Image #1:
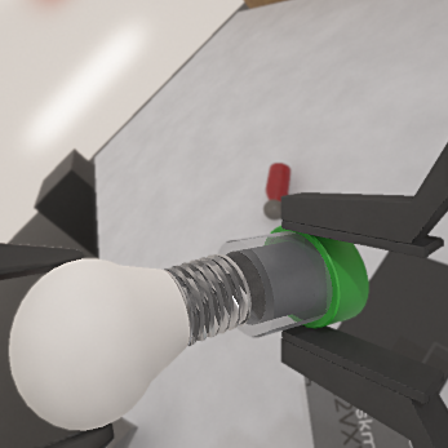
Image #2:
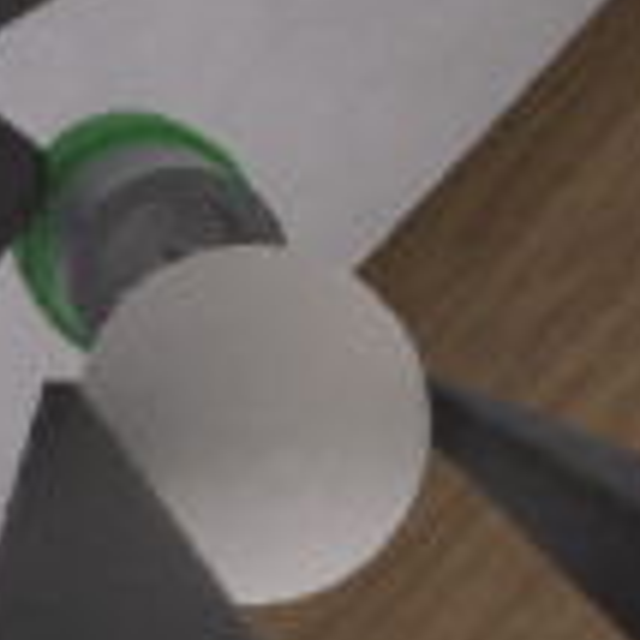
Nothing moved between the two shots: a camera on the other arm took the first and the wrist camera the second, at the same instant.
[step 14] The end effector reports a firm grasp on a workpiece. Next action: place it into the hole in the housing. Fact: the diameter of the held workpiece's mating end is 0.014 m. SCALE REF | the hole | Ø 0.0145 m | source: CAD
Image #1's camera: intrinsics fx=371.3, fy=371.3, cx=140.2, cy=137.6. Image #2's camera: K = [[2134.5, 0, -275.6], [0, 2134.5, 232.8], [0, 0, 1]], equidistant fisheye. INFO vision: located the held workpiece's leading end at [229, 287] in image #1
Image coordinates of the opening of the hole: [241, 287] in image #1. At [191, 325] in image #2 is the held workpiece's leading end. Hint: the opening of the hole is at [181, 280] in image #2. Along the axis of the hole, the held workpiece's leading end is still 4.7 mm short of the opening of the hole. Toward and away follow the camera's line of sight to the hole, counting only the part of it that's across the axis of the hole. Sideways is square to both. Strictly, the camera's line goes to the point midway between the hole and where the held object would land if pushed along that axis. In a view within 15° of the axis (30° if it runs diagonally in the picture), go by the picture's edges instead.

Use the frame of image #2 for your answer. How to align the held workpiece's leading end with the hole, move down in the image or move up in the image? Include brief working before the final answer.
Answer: Leading end at [191, 325], hole at [181, 280]
Gap along the axis ≈ 4.7 mm
Pushed straight in, it lands at [179, 312]
Its miss has a component of 31.8 px down in the image
Scale that way ≈ 11.8 px/mm
Offset = 31.8 / 11.8 = 2.7 mm
So: up
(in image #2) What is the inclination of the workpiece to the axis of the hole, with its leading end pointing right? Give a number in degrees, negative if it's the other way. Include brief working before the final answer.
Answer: Leading end at [191, 325]
30 mm back along its center line: [253, 427]
If it were straight, that would be at [288, 427]
The difference has a component of 34.9 px left
At about 14.17 px/mm, that's 34.9 / 14.17 = 2.5 mm
Its tail end leans asin(2.5 / 30) = 5° that way, so its leading end points right
So: 5
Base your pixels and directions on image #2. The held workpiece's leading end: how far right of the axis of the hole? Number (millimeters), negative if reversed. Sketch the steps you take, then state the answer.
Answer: Leading end at [191, 325], hole at [181, 280]
Gap along the axis ≈ 4.7 mm
Pushed straight in, it lands at [179, 312]
Its miss has a component of 0.5 px left
Scale that way ≈ 11.69 px/mm
Offset = 0.5 / 11.69 = 0.0 mm
So: 0.0
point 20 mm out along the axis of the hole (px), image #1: [154, 306]
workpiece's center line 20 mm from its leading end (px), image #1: [138, 318]
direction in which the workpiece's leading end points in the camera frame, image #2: [0.07, -0.19, 0.98]
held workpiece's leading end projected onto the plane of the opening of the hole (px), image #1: [248, 283]
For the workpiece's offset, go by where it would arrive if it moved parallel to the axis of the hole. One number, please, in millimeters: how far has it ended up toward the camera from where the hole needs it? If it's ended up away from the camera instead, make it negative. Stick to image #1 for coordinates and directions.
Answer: +2.7 mm
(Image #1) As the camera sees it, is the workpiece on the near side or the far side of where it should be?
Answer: the near side
